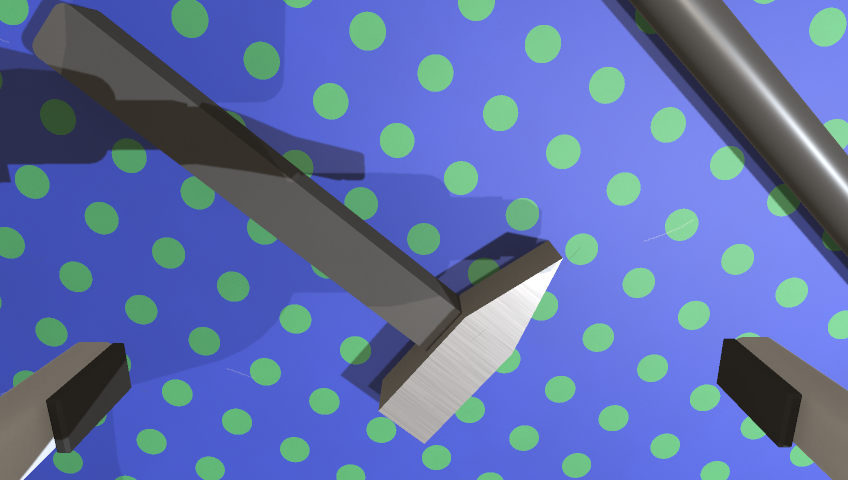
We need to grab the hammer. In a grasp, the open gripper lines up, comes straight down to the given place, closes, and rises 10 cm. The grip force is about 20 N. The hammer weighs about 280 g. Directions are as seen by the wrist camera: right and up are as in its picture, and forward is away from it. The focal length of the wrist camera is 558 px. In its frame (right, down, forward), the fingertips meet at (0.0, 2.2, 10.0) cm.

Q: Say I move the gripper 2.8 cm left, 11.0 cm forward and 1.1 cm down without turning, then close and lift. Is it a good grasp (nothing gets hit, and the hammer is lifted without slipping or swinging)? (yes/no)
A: no
